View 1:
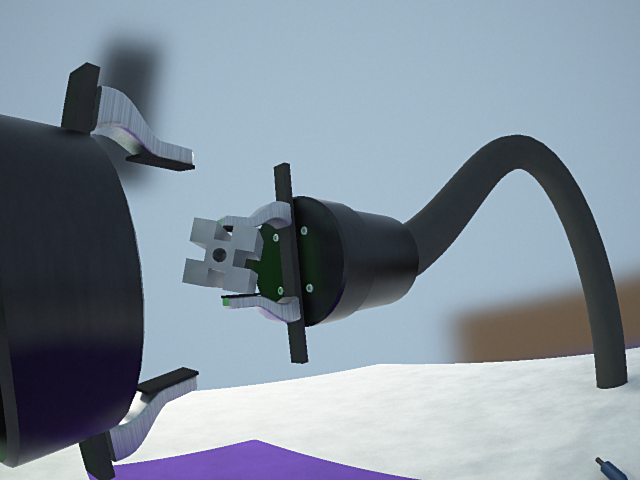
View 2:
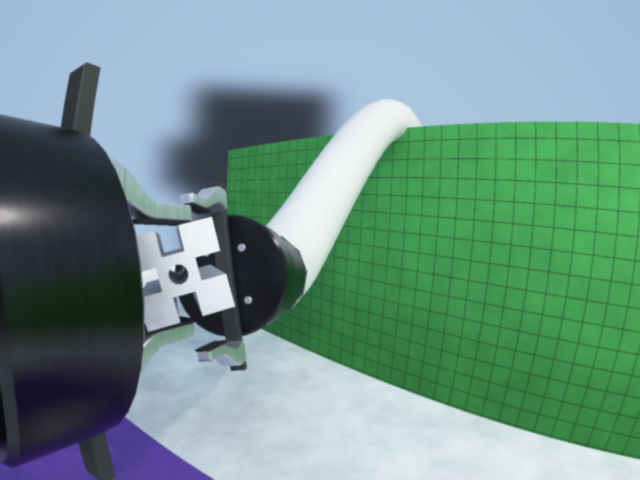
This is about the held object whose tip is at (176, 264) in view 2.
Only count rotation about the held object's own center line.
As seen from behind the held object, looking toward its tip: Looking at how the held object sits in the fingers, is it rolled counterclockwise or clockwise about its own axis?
Counterclockwise

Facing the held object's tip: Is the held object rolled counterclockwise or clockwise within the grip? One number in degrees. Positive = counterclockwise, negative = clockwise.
-14

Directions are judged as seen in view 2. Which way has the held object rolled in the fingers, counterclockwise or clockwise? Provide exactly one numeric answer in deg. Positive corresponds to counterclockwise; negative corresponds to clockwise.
14

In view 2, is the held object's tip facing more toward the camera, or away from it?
Away

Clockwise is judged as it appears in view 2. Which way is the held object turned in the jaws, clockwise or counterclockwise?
Counterclockwise
